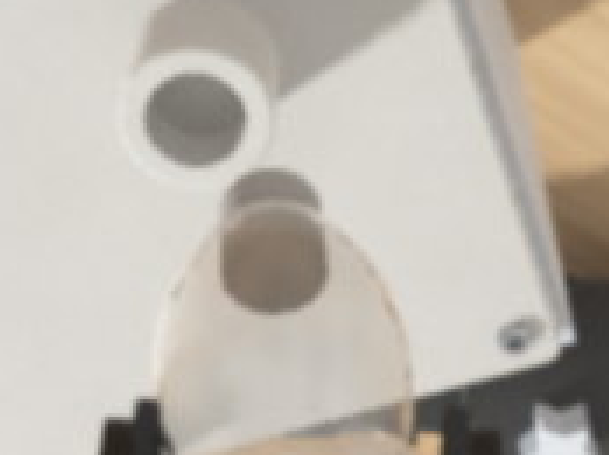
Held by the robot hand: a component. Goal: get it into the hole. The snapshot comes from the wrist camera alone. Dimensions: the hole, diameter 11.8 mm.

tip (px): (269, 207)
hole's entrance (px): (196, 120)
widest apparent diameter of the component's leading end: 98 px
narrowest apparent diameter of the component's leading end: 78 px
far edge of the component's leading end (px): (264, 245)
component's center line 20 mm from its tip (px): (279, 336)
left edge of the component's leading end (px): (221, 204)
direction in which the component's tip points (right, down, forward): [-0.05, -0.68, 0.73]
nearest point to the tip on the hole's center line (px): (182, 216)
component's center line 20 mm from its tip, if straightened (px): (262, 314)

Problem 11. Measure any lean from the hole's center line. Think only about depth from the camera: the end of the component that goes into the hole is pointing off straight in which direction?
Toward the camera

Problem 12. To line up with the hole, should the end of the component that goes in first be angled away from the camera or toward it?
away

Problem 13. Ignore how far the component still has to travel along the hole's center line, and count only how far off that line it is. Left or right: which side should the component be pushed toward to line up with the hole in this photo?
left

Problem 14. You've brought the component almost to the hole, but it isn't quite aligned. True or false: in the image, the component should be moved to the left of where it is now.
True

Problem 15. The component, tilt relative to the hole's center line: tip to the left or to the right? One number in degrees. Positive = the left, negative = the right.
5

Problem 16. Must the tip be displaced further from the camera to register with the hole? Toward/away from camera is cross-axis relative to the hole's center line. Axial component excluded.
yes
